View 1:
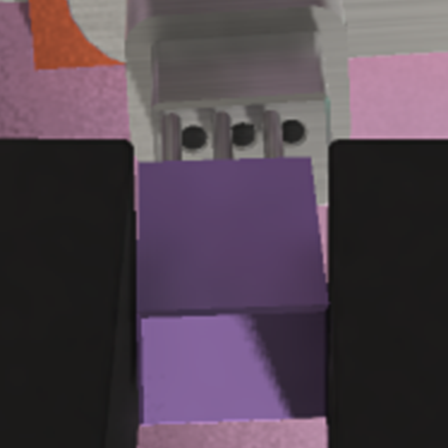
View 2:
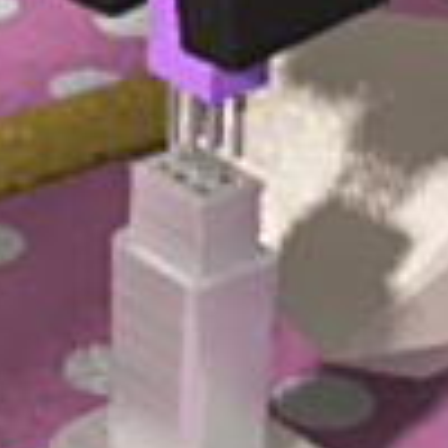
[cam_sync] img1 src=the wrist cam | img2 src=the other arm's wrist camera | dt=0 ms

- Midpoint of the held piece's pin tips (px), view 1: (221, 141)
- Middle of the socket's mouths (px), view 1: (243, 157)
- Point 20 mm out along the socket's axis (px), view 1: (255, 327)
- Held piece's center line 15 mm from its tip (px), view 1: (228, 265)
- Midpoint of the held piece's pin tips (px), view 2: (204, 149)
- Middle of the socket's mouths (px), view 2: (197, 171)
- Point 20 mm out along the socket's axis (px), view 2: (203, 2)
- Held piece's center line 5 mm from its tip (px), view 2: (206, 108)
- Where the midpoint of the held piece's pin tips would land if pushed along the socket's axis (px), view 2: (204, 160)
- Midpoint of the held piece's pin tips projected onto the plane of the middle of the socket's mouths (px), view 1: (220, 131)
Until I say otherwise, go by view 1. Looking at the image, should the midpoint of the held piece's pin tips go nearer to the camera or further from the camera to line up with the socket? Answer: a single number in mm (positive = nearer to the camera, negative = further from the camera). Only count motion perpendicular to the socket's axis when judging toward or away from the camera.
-2.3
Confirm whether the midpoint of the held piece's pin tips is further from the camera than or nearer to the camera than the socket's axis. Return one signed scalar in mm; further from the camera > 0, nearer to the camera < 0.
-2.3
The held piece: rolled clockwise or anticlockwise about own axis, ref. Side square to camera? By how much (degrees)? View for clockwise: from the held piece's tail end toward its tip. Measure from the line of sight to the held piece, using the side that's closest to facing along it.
Clockwise, 2°
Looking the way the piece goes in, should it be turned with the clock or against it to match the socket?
Against it
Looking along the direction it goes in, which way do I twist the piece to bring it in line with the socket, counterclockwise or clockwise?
Twist it 2° counterclockwise.
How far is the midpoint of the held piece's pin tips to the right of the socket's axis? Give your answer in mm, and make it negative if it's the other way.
-1.5
